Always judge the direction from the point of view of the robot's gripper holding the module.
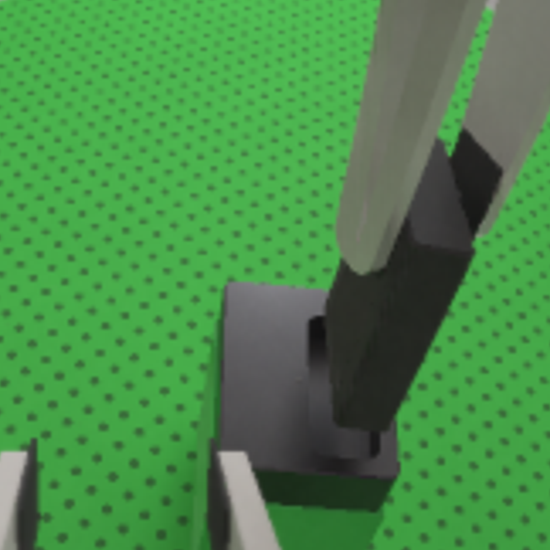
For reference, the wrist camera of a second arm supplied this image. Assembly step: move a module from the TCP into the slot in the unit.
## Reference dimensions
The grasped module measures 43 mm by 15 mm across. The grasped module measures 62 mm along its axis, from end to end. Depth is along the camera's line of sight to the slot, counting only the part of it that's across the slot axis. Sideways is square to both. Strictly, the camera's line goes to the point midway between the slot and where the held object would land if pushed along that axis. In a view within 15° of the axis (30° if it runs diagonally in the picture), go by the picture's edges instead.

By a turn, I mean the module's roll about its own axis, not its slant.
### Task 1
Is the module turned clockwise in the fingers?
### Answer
yes
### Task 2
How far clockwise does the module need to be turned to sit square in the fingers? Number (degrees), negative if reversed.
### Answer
-28
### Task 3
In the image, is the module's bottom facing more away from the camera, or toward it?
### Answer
away
